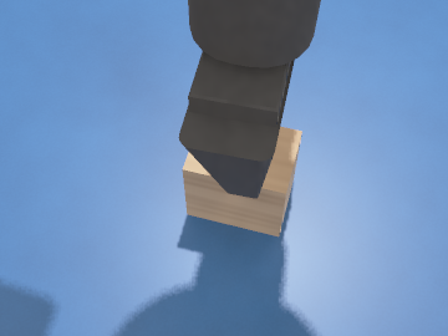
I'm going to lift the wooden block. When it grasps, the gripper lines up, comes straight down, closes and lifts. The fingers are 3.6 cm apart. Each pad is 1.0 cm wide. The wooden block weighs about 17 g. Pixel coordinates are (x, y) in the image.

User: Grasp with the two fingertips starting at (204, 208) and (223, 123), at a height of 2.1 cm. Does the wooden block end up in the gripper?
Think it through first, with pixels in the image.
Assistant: Way in: clear.
The fingers overlap it by 1.0 cm from their tips.
Width at the pads: 2.5 cm
Once gripped, the pads press on it head-on.
Weight: about 17 g
Center of mass: (242, 174), 1.0 cm horizontally from the middle of where it's gripped
The pads can hold that.
Answer: Yes
